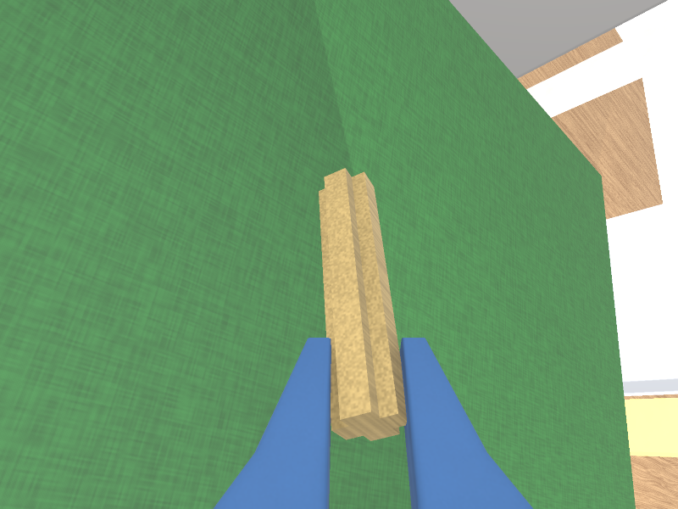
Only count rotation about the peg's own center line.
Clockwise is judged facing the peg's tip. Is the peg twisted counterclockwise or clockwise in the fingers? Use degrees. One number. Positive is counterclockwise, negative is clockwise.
-26
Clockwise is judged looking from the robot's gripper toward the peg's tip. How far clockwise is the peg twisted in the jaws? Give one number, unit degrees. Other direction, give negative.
-26
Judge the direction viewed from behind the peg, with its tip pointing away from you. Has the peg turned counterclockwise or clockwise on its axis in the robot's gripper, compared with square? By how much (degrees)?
Counterclockwise, 26°
